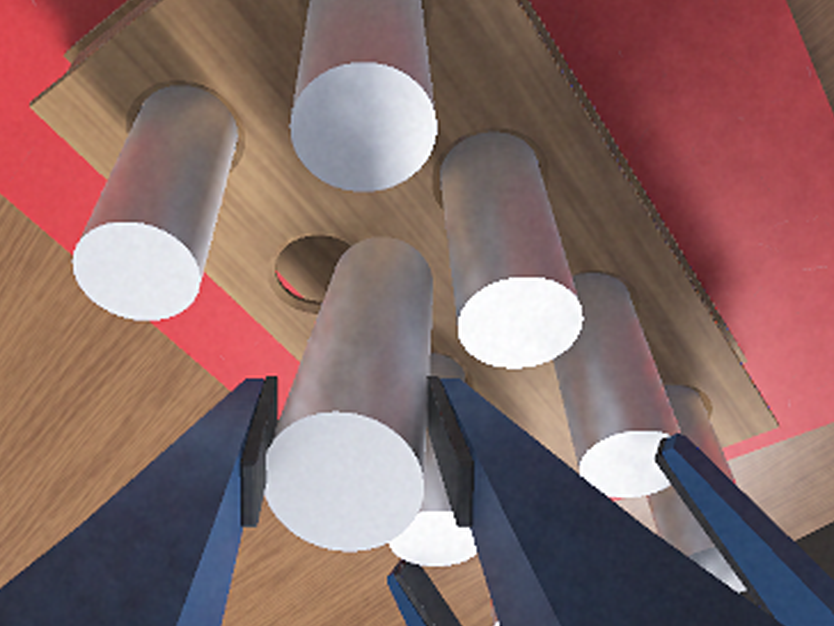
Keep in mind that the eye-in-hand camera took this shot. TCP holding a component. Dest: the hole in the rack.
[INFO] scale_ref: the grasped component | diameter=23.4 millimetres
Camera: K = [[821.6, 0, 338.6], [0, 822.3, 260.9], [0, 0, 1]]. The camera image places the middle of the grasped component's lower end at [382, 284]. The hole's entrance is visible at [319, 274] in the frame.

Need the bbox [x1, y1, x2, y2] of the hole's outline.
[274, 238, 364, 308]

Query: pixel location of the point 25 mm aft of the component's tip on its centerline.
[373, 329]

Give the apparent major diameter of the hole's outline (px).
90 px

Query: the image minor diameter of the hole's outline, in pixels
69 px

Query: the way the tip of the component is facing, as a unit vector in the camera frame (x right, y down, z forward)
[0.12, -0.34, 0.93]

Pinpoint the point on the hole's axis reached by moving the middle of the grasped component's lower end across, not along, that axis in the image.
[315, 328]

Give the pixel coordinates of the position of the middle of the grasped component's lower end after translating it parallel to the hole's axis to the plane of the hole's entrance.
[382, 232]

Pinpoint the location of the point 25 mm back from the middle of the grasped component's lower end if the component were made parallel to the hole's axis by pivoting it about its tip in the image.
[384, 361]

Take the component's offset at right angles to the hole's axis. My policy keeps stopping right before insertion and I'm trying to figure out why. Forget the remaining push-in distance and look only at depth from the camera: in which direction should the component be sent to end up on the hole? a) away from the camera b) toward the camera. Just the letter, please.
a

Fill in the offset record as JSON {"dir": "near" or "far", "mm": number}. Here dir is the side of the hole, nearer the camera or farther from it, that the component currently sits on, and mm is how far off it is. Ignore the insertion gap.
{"dir": "near", "mm": 15}

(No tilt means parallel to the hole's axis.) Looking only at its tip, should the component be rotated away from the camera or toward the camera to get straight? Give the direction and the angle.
Toward the camera, 18°

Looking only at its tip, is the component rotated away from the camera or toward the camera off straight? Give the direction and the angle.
Away from the camera, 18°
